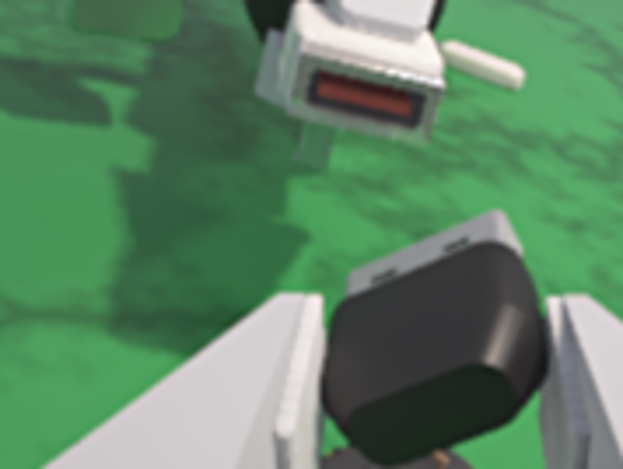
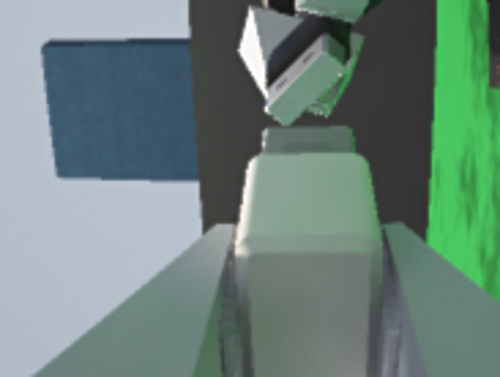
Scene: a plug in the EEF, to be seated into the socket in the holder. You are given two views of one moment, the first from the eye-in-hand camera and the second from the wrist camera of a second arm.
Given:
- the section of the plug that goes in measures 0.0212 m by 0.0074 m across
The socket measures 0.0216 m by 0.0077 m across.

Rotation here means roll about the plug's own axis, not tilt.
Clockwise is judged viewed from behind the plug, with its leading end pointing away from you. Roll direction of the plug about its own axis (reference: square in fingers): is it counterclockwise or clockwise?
counterclockwise

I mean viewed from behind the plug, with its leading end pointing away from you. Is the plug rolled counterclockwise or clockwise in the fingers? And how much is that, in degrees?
27° counterclockwise

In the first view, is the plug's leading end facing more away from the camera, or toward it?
away

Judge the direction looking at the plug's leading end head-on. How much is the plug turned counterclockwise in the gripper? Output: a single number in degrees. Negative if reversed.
-27

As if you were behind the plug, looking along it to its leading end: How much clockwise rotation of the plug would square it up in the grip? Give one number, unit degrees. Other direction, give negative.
27
